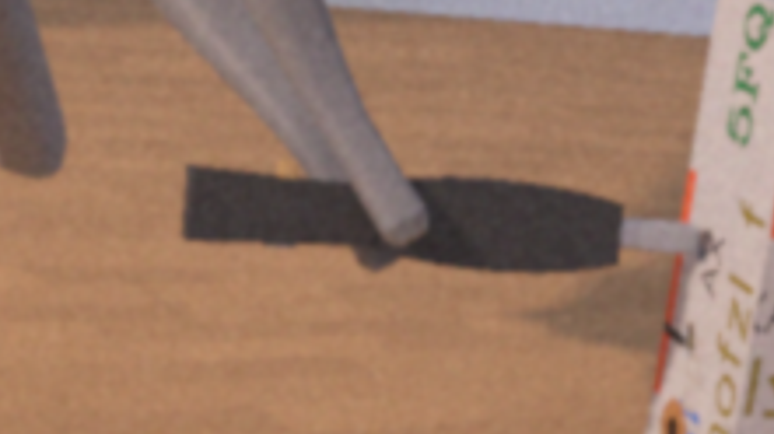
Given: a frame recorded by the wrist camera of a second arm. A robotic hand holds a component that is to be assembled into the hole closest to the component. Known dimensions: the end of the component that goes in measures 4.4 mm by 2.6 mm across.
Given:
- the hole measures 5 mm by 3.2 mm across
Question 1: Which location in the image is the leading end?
(695, 239)
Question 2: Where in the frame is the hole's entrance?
(703, 246)
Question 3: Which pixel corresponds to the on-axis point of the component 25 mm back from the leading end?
(528, 227)
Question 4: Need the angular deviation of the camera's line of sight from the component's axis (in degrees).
66°
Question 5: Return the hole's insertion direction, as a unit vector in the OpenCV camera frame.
[0.95, 0.06, 0.30]
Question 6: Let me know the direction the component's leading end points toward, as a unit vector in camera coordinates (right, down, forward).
[0.95, 0.06, 0.30]
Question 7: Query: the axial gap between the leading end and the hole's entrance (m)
0.0009 m
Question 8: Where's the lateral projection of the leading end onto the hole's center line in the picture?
(698, 246)
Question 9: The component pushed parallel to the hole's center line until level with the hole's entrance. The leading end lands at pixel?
(701, 239)
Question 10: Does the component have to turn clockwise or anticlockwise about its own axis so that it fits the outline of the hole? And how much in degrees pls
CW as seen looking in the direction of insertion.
Can't tell exactly from this view: probably between 32° clockwise and 21° anticlockwise. A closer look or another angle would help.
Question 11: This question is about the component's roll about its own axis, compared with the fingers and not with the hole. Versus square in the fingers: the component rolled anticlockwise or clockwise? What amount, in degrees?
Unclear from this view: somewhere between 61° clockwise and 8° clockwise. A closer look or another angle would help.
